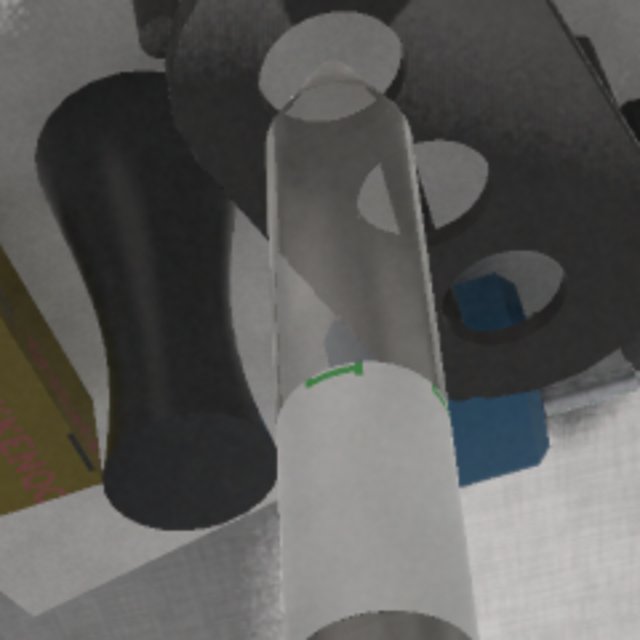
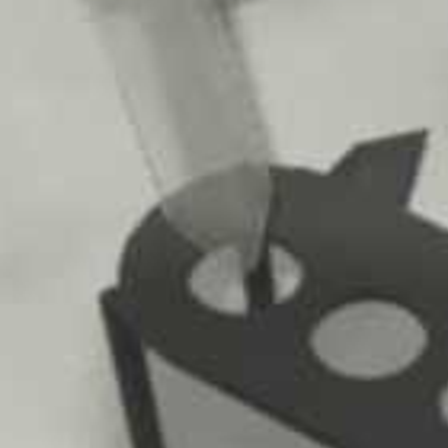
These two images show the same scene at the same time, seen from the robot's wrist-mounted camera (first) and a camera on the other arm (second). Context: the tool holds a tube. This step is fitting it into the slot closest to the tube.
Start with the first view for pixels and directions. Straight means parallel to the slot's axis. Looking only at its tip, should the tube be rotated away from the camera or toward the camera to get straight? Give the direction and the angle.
Toward the camera, 7.3°
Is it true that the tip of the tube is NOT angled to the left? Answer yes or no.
yes
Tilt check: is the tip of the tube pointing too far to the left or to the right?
right
